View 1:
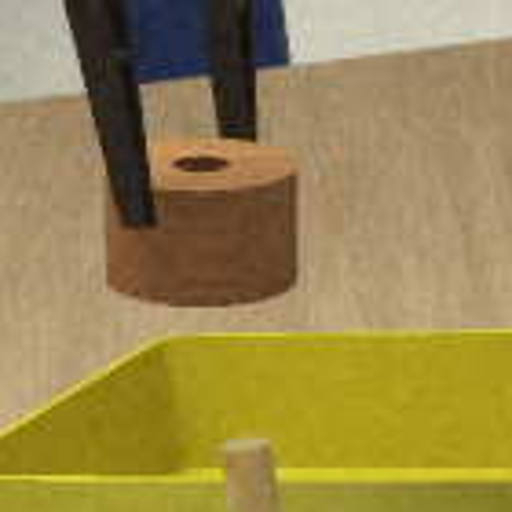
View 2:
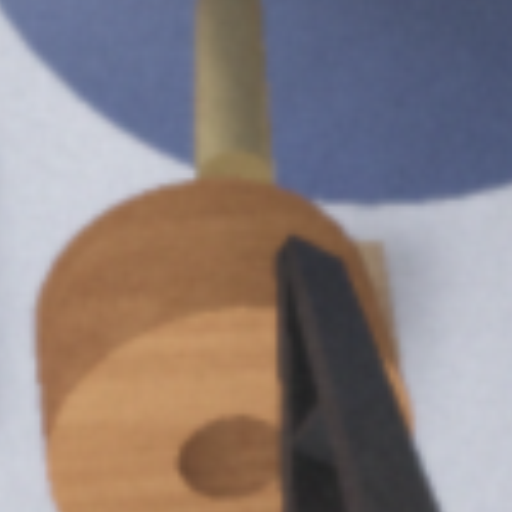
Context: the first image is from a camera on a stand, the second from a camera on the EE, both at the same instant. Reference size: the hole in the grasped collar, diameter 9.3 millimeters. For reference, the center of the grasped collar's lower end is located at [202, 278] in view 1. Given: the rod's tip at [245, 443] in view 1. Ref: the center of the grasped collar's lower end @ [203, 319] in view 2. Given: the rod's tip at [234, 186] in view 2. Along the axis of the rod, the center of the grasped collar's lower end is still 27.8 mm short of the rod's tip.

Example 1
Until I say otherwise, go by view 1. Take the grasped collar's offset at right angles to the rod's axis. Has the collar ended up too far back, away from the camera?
Yes
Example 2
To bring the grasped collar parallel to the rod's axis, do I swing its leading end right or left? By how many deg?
7 deg right
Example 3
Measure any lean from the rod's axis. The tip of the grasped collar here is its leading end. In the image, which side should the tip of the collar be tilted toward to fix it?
Right
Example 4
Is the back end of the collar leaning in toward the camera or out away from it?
toward
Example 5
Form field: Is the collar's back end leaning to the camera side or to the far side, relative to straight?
The back end leans 5° to the camera side.
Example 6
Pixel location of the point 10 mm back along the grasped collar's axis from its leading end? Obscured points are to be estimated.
[201, 219]
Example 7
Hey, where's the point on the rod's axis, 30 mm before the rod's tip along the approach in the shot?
[219, 264]
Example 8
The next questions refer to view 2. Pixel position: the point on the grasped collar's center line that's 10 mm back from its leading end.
[218, 389]
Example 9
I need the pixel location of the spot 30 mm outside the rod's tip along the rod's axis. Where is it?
[238, 347]
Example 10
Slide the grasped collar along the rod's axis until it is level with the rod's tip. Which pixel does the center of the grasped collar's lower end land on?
[203, 173]
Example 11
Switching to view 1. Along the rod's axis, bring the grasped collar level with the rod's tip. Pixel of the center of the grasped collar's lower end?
[225, 443]
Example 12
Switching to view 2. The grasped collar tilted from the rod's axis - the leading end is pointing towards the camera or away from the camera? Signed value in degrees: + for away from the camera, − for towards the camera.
-5
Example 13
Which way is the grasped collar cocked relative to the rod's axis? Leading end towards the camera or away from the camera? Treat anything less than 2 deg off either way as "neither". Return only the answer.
towards
